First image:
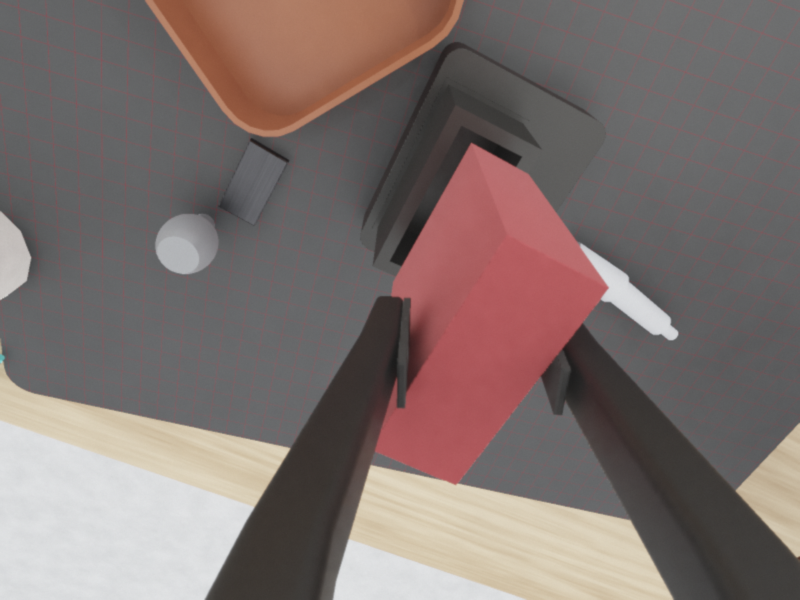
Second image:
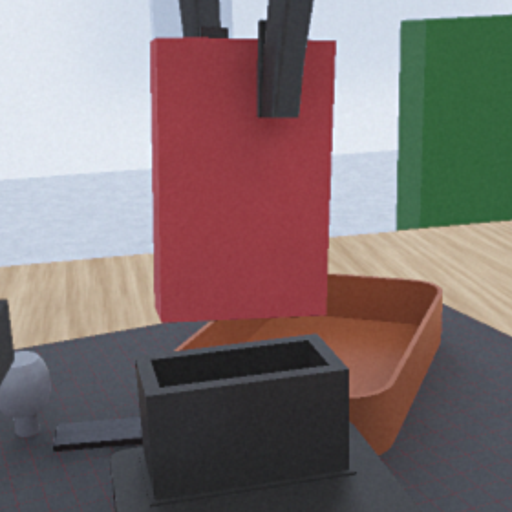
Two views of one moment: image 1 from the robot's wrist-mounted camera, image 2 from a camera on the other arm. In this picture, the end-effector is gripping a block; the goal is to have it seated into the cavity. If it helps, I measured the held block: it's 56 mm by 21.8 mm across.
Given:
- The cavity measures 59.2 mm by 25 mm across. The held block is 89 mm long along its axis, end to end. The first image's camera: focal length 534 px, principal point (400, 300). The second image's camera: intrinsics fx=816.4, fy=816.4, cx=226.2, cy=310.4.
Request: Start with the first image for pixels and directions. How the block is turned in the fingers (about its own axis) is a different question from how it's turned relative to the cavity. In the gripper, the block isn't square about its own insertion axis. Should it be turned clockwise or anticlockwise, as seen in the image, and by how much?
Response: anticlockwise, 26°
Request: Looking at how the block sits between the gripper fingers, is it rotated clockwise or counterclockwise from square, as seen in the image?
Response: Clockwise
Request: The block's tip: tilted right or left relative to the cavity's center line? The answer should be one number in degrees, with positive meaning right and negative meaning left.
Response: 1
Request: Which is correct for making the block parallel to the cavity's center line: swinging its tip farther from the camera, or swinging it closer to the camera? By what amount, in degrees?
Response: Closer, 5 degrees
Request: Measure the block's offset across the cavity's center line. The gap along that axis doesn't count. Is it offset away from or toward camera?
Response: Toward
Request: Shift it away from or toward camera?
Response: Away
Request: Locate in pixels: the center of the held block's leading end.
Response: (457, 230)
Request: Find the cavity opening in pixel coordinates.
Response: (452, 212)
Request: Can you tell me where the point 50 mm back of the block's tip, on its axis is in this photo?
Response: (466, 292)
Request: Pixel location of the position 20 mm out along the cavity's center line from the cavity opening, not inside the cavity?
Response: (455, 234)
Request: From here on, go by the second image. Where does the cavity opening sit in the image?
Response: (238, 362)
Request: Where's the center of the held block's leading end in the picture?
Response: (238, 311)
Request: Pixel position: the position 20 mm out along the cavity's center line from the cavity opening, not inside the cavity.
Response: (235, 309)
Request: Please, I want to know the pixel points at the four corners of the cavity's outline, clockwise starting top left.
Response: (150, 359), (308, 339), (329, 365), (159, 387)
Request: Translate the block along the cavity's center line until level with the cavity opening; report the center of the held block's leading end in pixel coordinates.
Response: (240, 362)
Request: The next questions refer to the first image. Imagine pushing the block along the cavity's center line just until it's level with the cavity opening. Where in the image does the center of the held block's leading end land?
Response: (453, 209)
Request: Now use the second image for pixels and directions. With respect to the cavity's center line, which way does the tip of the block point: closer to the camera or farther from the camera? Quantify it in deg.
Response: Closer, 5 degrees
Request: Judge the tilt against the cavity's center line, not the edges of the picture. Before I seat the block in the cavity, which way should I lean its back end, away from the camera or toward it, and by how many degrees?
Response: Toward the camera, by 5 degrees.
